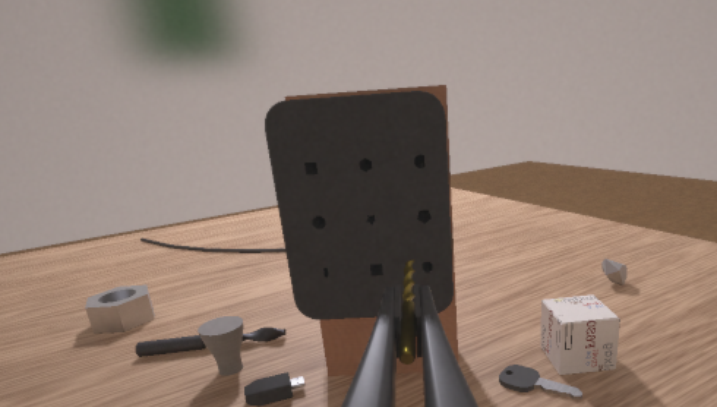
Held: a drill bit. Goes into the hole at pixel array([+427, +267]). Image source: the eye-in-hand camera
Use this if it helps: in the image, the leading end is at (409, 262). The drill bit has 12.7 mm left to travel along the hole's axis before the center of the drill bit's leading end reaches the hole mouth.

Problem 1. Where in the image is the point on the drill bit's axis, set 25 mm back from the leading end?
(409, 290)

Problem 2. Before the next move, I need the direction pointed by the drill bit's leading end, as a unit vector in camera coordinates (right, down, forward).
[-0.01, -0.38, 0.92]

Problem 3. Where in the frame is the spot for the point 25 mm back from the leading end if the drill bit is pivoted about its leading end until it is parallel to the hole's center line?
(406, 287)

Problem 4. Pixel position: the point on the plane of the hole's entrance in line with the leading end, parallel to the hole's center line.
(411, 252)

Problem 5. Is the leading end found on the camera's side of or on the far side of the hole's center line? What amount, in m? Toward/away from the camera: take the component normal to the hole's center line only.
0.006 m to the camera's side

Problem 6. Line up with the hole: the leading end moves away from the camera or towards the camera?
Away

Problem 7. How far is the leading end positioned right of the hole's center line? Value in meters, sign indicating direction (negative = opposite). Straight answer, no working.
-0.007

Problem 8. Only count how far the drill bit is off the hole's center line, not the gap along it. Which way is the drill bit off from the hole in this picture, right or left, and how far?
Left, 7 mm

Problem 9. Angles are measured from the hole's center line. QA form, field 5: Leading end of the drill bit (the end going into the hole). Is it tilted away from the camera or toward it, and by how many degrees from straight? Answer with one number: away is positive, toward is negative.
-2°

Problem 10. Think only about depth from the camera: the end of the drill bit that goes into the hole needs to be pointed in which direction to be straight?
Away from the camera
